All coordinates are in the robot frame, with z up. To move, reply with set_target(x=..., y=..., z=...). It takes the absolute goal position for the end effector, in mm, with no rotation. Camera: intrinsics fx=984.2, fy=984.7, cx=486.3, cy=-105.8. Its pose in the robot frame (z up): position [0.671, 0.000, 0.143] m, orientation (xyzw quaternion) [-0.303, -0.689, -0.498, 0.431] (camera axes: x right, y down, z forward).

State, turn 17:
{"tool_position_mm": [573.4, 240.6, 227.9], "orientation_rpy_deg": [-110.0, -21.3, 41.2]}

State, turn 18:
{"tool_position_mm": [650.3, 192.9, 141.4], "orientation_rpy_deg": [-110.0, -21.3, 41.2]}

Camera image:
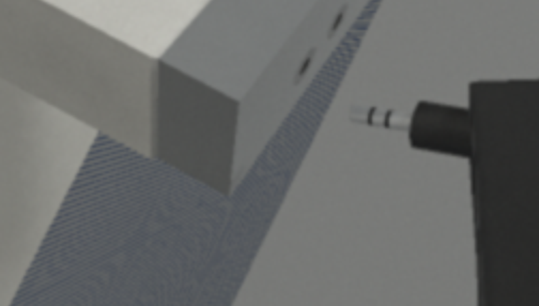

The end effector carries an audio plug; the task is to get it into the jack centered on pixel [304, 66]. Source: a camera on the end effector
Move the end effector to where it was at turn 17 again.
set_target(x=573.4, y=240.6, z=227.9)
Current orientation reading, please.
[-110.0, -21.3, 41.2]
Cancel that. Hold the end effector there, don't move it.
set_target(x=650.3, y=192.9, z=141.4)
